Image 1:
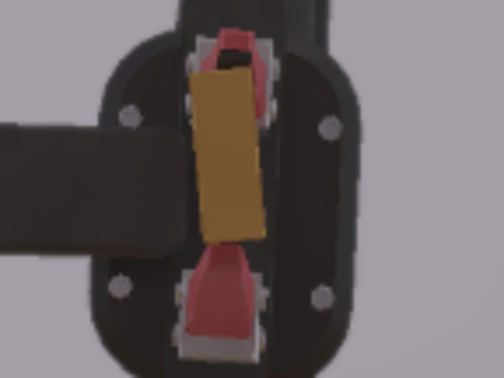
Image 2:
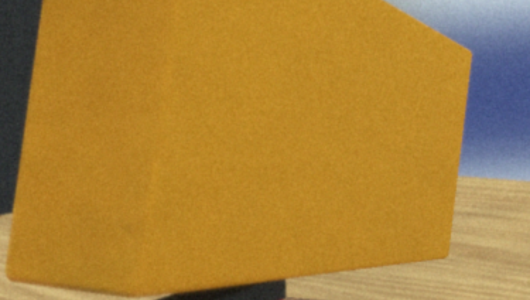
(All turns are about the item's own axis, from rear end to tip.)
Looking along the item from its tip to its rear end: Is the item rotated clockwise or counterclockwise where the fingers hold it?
counterclockwise
